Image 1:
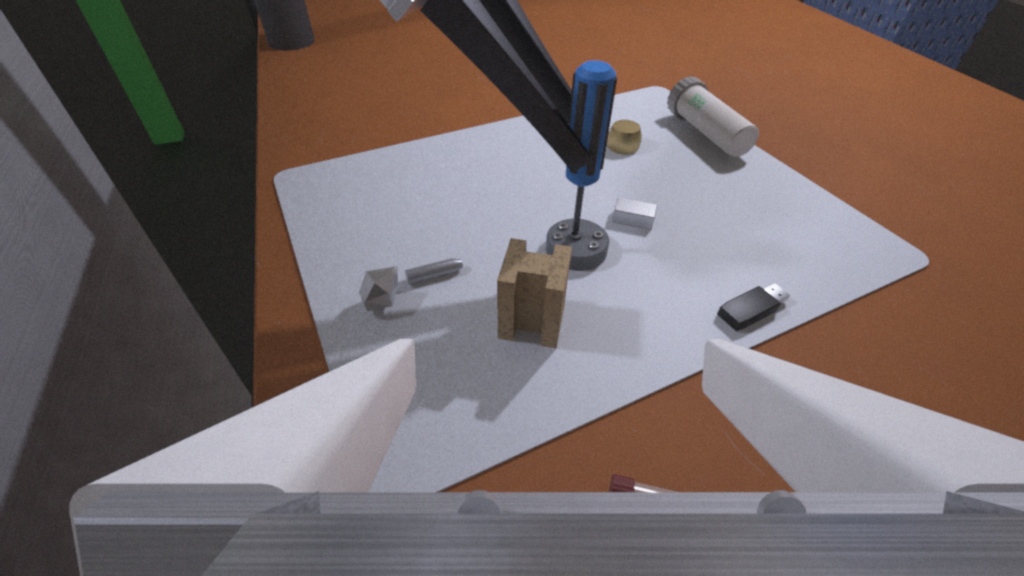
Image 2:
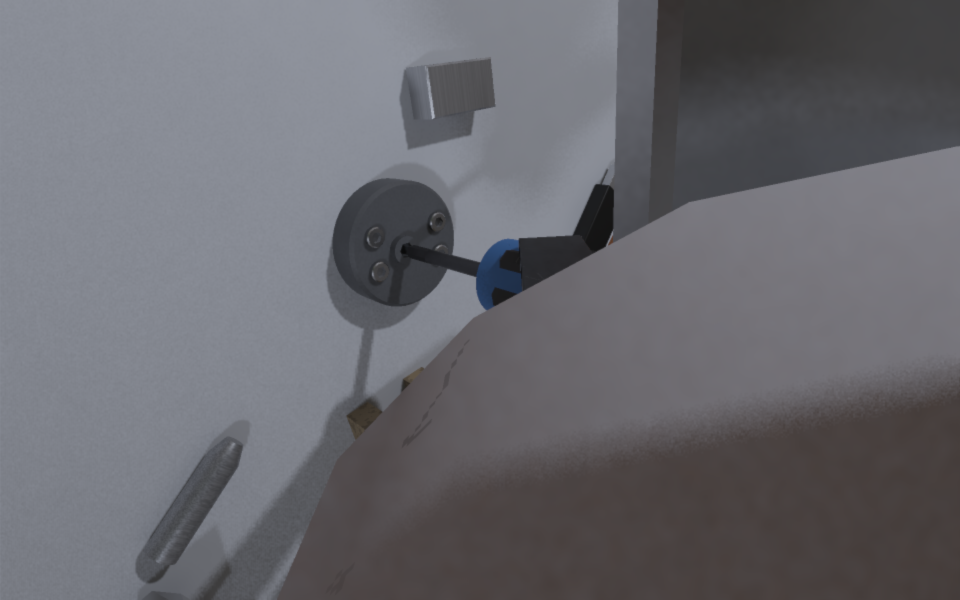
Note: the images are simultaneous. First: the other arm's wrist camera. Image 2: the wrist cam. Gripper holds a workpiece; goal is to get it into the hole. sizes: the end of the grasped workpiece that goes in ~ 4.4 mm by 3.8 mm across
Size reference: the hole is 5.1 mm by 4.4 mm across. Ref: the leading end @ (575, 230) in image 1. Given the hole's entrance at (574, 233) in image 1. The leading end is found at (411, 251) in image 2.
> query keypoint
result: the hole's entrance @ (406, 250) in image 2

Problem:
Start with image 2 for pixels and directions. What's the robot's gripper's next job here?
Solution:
It's lined up and straight, so push it straight in.
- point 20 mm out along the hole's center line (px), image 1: (578, 208)
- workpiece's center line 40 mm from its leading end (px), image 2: (498, 275)
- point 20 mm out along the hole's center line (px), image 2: (445, 261)
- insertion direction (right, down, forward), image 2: [-0.67, -0.22, 0.71]
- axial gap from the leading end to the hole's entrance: 2.4 mm
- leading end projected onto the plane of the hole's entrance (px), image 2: (407, 250)
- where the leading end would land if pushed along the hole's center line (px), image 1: (575, 233)
